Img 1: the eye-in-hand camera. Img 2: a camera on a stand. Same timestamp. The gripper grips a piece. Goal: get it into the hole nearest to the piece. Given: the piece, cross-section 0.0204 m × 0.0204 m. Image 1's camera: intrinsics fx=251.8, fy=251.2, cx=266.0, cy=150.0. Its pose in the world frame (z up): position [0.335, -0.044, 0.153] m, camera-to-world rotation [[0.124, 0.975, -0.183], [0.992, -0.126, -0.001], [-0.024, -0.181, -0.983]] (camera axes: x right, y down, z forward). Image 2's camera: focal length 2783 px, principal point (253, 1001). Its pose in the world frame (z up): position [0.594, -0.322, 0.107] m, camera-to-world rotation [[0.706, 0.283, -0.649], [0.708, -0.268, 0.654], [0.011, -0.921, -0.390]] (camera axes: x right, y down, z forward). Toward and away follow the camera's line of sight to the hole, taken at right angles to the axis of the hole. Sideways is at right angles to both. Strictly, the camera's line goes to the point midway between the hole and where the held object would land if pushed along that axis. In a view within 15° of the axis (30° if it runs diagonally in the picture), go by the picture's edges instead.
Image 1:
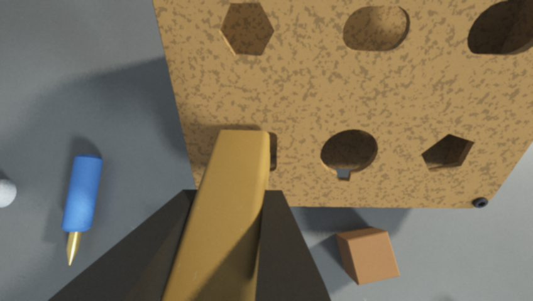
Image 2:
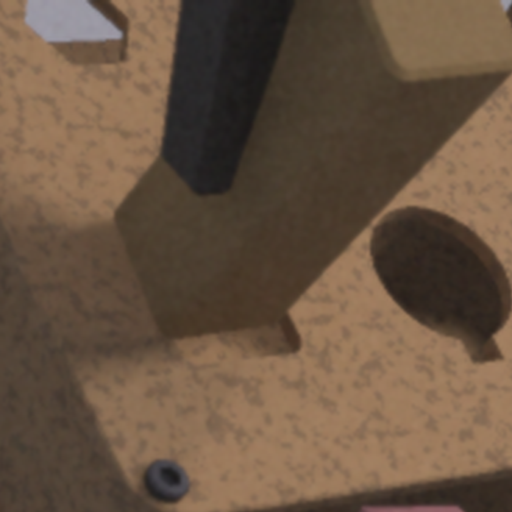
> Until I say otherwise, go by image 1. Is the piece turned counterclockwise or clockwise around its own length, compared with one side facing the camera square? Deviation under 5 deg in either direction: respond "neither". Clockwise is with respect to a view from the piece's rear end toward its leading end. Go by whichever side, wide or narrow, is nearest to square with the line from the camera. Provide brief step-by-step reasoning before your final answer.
Across its leading end, its midline runs from (222, 147) to (267, 149)
Square to the camera, that would run from (222, 143) to (267, 152)
So it's rolled about 13° counterclockwise
Final answer: Counterclockwise
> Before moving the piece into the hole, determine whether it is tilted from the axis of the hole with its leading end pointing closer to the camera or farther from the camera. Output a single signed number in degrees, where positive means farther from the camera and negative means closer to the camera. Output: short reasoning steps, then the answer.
If it were straight, the piece would be seen about 35° from end-on
It's seen about 44° from end-on
Its rear end leans 44 - 35 = 9° farther from the camera, so its leading end points closer to the camera
Final answer: -9
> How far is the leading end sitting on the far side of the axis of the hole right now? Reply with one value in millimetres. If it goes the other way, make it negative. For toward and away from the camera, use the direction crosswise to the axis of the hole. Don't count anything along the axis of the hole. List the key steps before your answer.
Image 1: leading end at (245, 148), hole at (252, 152)
Image 2: leading end at (195, 267), hole at (217, 296)
Let g be the gap along the axis, d the offset away from image 1's camera, and s the offset to the right in image 1
s ≈ -3.4 mm
In image 1 it looks -1.5 mm out along the axis: 0.59 g + 0.81 d + 0.02 s = -1.5
In image 2 it looks 1.4 mm out along the axis: 0.74 g - 0.49 d + 0.46 s = 1.4
Solving: g = 1.9 mm, d = -3.2 mm
Final answer: -3.2
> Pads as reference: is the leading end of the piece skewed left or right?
Right
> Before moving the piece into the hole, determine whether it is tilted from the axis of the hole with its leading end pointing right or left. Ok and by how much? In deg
Right, 2 deg
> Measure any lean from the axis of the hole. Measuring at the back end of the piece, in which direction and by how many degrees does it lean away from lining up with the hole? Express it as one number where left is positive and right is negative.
+2°
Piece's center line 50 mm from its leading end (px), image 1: (219, 274)
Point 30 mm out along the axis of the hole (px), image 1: (246, 205)
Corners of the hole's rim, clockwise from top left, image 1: (225, 131), (277, 132), (276, 171), (230, 171)
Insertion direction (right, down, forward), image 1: [0.03, -0.57, 0.82]
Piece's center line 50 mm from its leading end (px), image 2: (374, 61)
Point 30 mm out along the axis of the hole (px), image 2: (317, 151)
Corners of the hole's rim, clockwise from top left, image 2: (124, 240), (246, 229), (308, 351), (187, 366)
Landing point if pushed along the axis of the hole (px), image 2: (189, 276)
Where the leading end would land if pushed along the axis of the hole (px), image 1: (245, 145)
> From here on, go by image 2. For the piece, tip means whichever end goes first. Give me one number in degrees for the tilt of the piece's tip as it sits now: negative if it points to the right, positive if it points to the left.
+5°
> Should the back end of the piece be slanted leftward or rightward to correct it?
It should be slanted leftward.
